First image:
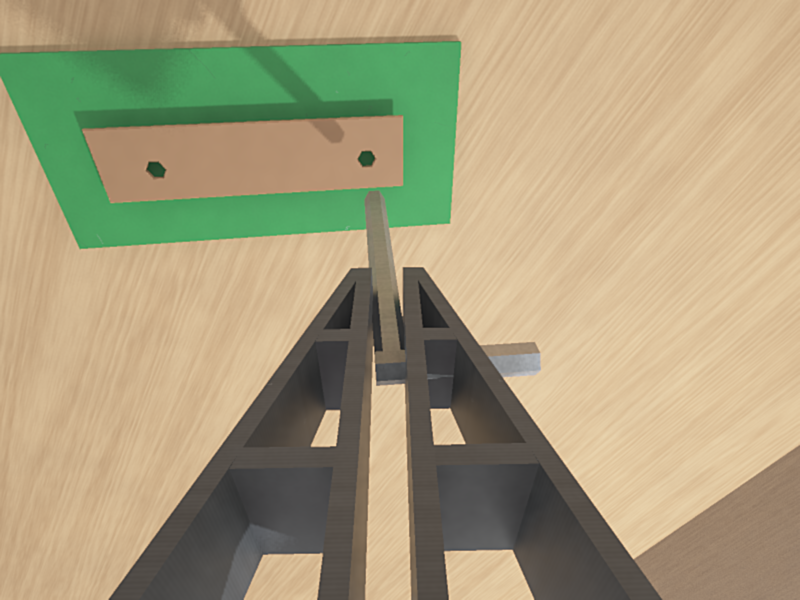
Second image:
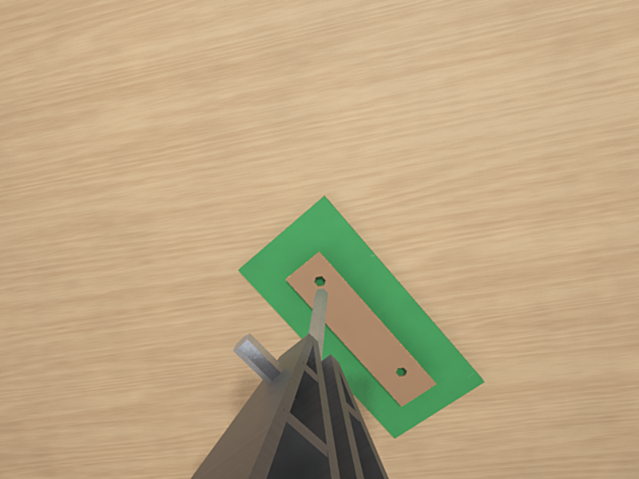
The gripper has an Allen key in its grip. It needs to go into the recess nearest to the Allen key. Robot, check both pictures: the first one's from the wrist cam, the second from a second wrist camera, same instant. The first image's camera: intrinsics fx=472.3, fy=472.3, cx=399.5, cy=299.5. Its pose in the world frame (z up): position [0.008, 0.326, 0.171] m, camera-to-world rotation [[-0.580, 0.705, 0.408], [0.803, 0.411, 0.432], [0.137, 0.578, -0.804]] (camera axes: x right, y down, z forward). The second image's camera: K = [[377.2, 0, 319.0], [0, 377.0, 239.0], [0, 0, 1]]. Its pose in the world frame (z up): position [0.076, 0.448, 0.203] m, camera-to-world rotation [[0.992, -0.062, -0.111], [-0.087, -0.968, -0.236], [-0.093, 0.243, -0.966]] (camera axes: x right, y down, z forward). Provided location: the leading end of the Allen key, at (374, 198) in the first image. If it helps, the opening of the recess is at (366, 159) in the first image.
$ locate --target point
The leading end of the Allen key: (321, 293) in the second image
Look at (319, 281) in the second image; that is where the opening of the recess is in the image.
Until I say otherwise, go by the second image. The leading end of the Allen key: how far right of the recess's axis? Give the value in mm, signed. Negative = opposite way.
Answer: 2.5
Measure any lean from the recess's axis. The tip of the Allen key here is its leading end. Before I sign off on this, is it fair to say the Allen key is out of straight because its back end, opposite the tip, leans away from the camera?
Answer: Yes
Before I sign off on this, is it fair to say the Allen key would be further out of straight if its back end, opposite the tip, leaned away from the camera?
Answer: Yes
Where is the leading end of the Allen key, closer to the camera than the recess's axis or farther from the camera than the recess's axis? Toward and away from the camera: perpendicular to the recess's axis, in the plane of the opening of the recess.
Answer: Closer
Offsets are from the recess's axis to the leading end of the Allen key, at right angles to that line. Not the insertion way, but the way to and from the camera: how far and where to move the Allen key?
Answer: 3.9 mm farther from the camera
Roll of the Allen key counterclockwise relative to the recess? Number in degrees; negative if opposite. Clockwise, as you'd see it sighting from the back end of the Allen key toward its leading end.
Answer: 0
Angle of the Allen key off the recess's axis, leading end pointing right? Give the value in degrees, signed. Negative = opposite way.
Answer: -2
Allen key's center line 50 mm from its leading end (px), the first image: (383, 278)
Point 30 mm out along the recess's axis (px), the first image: (374, 190)
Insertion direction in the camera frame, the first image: [-0.14, -0.58, 0.80]
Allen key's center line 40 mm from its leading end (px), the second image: (316, 334)
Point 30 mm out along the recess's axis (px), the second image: (314, 302)
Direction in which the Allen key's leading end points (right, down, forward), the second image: [0.06, -0.28, 0.96]
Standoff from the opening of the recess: 26.2 mm
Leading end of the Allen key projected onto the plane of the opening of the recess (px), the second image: (325, 276)
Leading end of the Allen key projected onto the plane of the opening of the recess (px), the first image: (368, 170)
